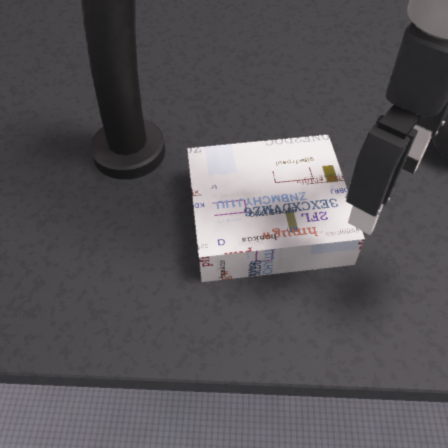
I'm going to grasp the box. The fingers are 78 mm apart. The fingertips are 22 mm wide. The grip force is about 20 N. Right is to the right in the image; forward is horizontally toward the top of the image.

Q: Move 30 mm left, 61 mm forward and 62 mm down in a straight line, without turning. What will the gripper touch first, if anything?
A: The box
